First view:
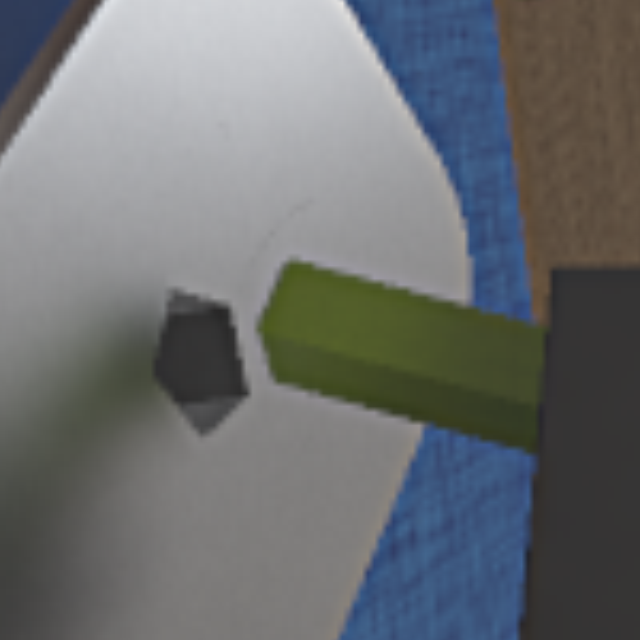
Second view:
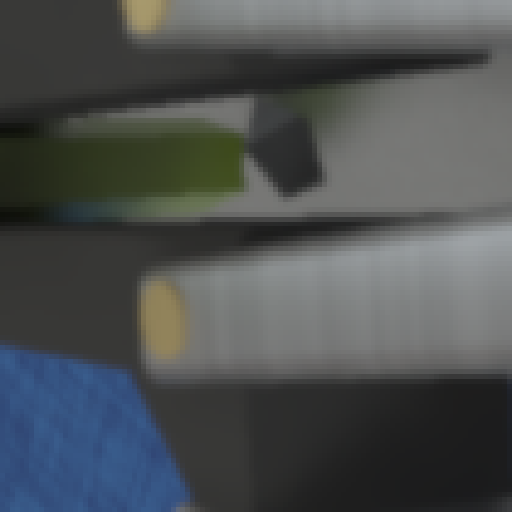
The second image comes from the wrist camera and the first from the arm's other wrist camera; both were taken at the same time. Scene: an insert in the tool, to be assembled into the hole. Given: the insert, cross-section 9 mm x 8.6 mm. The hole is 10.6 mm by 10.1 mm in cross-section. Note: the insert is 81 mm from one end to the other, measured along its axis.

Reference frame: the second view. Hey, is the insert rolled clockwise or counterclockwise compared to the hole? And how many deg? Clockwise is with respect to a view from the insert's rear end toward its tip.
3° counterclockwise
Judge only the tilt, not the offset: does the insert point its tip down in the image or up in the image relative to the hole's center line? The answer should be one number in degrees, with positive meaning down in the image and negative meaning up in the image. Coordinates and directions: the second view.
17
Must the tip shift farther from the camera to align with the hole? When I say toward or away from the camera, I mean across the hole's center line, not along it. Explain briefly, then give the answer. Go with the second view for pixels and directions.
The second view: tip at (215, 163), hole at (283, 150)
The first view: tip at (284, 314), hole at (201, 360)
Let g be the gap along the axis, d the offset away from the second view's camera, and s the offset downward in the second view
s ≈ -2.1 mm
In the second view it looks 6.1 mm out along the axis: 0.77 g + 0.64 d = 6.1
In the first view it looks -2.3 mm across the axis (down is positive): -0.89 d - 0.46 s = -2.3
Solving: g = 4.9 mm, d = 3.7 mm
=> No
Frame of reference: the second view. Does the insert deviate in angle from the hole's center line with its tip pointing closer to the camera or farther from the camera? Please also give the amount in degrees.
17° farther
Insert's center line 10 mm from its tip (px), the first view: (414, 349)
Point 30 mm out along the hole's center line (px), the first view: (583, 301)
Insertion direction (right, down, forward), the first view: [-0.91, 0.12, 0.39]
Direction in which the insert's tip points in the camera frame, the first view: [-0.94, -0.25, 0.22]
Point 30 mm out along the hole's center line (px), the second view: (52, 287)
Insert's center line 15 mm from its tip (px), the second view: (111, 168)
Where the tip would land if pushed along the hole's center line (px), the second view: (250, 143)
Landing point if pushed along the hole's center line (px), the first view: (227, 323)
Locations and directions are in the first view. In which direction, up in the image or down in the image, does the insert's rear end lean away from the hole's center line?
Down
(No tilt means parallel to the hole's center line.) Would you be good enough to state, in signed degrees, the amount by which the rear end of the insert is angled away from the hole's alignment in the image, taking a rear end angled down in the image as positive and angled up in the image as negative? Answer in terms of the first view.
+22°
